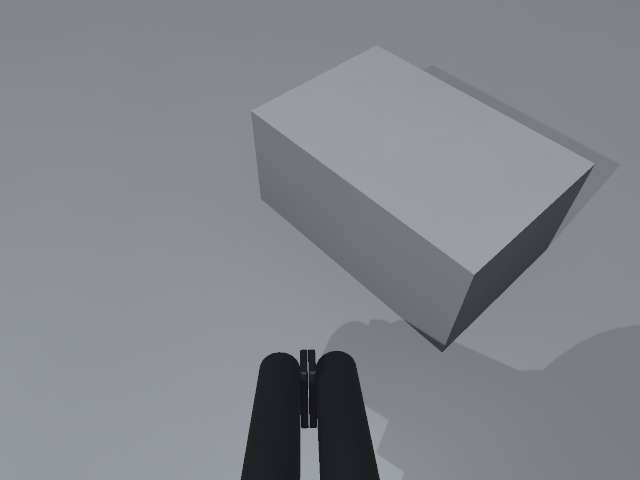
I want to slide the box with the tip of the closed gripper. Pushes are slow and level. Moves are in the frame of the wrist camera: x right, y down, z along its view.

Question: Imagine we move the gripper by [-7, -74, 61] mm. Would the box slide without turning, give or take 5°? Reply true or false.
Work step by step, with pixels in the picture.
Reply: The push goes from [308, 375] to [294, 156].
In the picture, it goes mostly up.
The center of mass is at [406, 183].
The push's line passes left of the center of mass.
Pushing up, left of the center of mass, turns it clockwise.
Answer: false

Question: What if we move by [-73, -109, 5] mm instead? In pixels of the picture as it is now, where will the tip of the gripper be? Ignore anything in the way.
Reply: [69, 14]
